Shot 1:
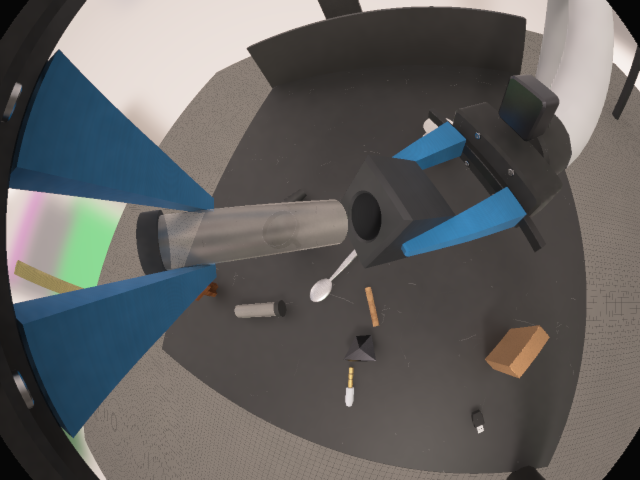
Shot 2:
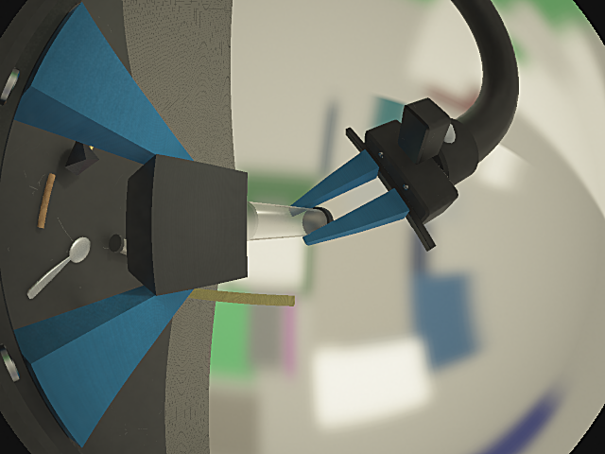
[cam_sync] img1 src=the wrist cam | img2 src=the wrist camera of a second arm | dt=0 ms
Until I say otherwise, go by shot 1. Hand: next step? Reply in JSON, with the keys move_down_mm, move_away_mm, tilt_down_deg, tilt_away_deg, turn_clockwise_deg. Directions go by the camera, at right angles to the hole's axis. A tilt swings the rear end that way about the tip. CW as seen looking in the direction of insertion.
{"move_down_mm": -1.1, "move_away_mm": 0.1, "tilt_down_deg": 0, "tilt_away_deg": 0, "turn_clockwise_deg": 0}
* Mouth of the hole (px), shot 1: [363, 216]
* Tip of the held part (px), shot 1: [336, 221]
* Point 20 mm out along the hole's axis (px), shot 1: [331, 220]
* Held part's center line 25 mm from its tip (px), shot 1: [288, 227]
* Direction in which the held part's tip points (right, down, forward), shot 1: [0.88, -0.12, 0.45]
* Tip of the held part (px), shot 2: [243, 221]
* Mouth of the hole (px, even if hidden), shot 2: [218, 222]
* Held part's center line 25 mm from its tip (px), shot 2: [272, 221]
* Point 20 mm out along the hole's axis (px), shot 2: [247, 223]
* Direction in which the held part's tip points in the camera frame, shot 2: [-0.56, 0.00, -0.83]
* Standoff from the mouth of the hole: 17 mm
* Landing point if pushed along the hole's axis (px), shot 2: [217, 220]
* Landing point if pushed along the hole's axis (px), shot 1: [363, 219]
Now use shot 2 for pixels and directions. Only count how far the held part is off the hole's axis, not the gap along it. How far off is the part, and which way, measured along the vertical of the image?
1 mm toward the top
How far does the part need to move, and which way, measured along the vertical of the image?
1 mm toward the bottom
